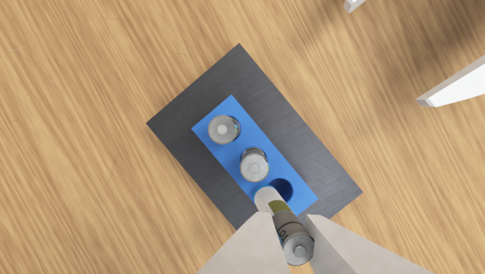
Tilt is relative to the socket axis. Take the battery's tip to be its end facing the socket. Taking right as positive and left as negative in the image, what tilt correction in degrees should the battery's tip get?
8°
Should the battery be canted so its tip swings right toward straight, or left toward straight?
Right
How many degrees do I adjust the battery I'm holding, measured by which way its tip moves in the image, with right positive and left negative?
8°
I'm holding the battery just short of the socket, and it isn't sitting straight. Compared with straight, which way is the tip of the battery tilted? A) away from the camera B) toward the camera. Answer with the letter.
B
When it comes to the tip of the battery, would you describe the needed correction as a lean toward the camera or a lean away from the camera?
Away
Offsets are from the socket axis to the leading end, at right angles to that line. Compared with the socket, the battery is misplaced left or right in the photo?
Left
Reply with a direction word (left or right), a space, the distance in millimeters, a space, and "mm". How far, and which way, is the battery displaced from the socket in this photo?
left 8.8 mm
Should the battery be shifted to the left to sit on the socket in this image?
No
